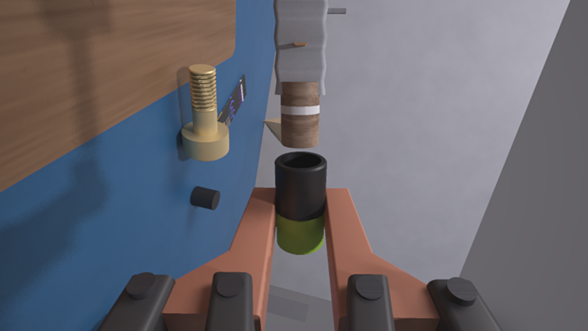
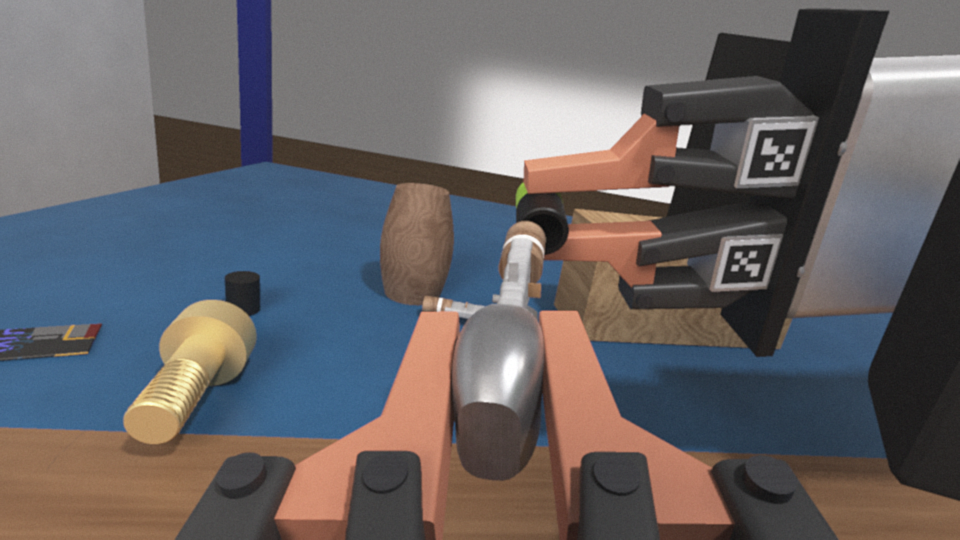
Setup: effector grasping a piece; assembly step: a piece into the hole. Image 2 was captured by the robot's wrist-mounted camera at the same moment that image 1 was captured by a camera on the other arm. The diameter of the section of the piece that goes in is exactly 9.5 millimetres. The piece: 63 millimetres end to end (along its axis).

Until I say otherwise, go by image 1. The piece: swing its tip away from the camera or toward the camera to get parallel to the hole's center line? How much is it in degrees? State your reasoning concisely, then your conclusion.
If it were straight, the piece would be seen about 71° from end-on
It's seen about 76° from end-on
Its tail end leans 76 - 71 = 5° away from the camera, so its tip points toward the camera
So: away, 5°
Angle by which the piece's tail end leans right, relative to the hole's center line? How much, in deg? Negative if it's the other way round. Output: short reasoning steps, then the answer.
Tip at (299, 144)
30 mm back along its center line: (300, 13)
If it were straight, that would be at (300, 12)
The difference has a component of 0.0 px left
At about 4.55 px/mm, that's 0.0 / 4.55 = 0.0 mm
Its tail end leans asin(0.0 / 30) = 0° that way
So: 0
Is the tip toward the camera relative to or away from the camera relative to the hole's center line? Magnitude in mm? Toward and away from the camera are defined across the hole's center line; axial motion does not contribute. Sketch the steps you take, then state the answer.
Image 1: tip at (299, 144), hole at (300, 160)
Image 2: tip at (525, 238), hole at (542, 232)
Let g be the gap along the axis, d the offset away from image 1's camera, and s the offset to the right in image 1
s ≈ -0.3 mm
In image 1 it looks 4.0 mm out along the axis: 0.93 g + 0.38 d = 4.0
In image 2 it looks -4.2 mm across the axis (right is positive): -0.99 d + 0.14 s = -4.2
Solving: g = 2.6 mm, d = 4.2 mm
So: away, 4.2 mm
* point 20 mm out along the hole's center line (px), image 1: (301, 75)
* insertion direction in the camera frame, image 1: [0.00, 0.92, 0.40]
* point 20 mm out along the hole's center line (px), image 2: (547, 272)
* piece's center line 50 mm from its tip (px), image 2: (501, 377)
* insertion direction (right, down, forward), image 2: [0.06, -0.49, 0.87]
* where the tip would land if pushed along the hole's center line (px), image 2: (525, 233)
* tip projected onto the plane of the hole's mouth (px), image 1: (299, 153)
